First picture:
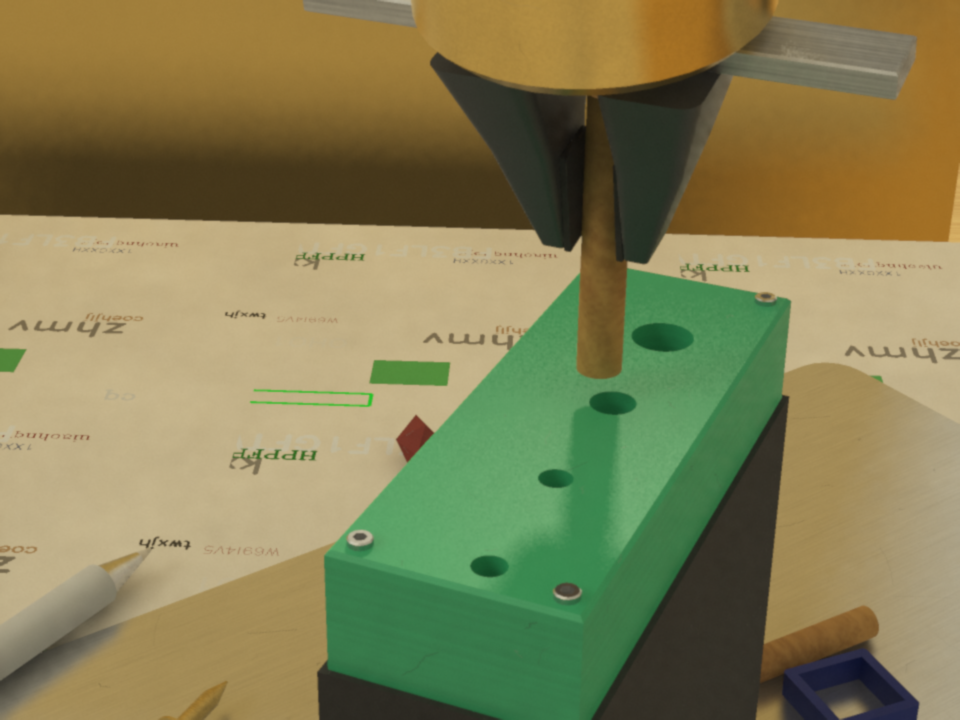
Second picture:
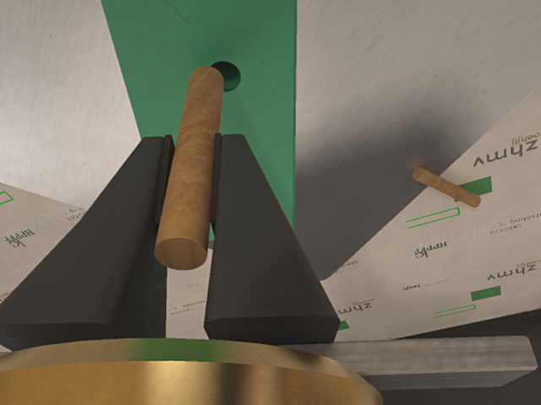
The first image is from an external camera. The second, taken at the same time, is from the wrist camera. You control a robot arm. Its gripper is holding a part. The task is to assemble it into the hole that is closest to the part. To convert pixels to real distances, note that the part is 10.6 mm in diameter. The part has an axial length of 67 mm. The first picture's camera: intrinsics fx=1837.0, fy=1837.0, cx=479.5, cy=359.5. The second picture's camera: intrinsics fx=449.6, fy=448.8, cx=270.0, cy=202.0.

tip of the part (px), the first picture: (599, 368)
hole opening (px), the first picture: (612, 402)
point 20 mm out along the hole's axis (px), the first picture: (616, 326)
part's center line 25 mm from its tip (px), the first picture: (603, 270)
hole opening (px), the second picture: (223, 77)
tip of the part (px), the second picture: (206, 81)
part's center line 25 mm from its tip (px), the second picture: (199, 129)
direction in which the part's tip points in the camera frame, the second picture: [-0.02, -0.71, 0.71]
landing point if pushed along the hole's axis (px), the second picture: (208, 70)
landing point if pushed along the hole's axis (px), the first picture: (597, 394)
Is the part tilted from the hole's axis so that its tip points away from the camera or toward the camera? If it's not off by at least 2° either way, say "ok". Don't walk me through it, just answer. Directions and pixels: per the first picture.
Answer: ok
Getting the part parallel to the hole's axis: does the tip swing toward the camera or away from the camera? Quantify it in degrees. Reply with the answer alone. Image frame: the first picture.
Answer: 0.0°
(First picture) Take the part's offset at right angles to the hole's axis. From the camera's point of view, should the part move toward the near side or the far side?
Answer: Toward the near side.
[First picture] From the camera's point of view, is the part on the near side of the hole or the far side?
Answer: The far side.
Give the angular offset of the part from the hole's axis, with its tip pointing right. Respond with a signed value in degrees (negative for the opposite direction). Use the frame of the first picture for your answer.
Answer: 0.0
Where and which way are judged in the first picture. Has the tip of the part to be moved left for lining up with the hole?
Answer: no
